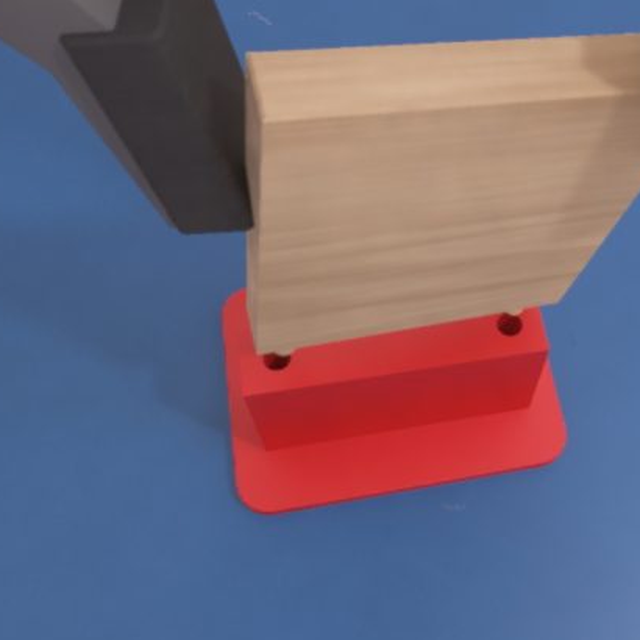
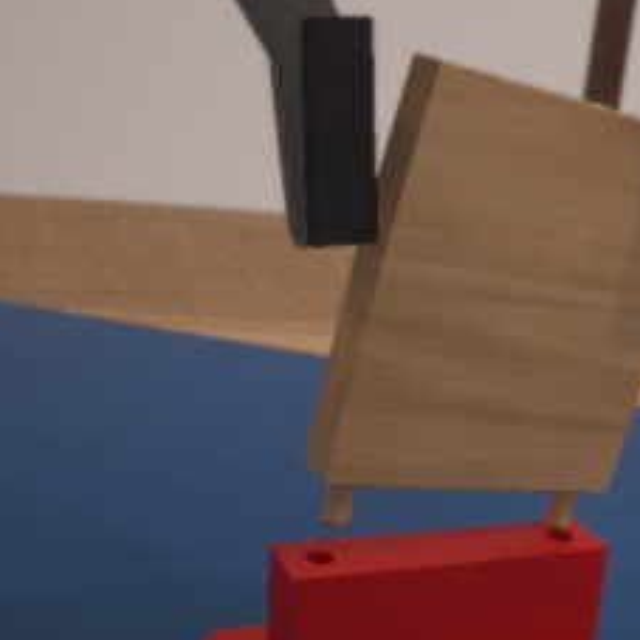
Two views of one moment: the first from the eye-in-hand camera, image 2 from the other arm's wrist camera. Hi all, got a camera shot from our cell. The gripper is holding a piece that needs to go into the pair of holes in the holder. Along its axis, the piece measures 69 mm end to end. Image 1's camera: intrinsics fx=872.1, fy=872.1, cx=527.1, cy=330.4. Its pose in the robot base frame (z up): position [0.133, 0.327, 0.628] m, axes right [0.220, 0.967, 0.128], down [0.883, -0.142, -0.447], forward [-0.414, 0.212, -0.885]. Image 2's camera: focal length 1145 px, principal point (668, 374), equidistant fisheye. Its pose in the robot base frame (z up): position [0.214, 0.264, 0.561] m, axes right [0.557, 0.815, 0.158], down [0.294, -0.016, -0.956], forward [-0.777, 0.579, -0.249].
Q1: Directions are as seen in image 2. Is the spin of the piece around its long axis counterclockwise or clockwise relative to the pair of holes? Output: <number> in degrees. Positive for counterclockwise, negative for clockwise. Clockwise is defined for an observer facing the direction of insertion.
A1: 5
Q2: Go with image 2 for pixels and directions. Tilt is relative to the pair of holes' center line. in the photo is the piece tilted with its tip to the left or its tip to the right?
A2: left
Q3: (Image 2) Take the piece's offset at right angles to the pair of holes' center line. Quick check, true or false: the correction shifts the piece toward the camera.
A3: True
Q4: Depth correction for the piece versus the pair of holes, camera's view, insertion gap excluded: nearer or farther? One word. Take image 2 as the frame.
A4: nearer
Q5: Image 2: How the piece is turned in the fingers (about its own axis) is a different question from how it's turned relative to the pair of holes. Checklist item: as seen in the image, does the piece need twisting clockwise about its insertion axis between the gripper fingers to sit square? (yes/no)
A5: Yes
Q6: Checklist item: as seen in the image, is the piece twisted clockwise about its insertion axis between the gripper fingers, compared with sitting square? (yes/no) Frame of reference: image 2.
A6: No
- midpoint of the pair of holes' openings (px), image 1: (396, 340)
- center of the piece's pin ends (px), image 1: (403, 324)
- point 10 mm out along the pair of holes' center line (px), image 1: (396, 315)
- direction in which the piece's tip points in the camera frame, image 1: [-0.28, 0.39, 0.88]
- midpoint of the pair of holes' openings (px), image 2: (444, 546)
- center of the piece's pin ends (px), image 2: (451, 524)
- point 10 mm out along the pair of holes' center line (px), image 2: (450, 488)
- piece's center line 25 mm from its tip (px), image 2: (493, 378)
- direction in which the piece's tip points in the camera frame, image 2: [-0.31, 0.92, 0.22]
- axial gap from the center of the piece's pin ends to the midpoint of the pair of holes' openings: 3.1 mm
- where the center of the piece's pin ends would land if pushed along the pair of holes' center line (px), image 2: (449, 542)
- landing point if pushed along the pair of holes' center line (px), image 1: (403, 332)
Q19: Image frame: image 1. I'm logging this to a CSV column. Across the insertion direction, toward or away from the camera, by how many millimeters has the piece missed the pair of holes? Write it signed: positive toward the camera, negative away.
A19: -1.6
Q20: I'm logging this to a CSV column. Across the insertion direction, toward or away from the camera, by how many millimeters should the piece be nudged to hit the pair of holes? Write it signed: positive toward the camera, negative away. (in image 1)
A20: 1.6
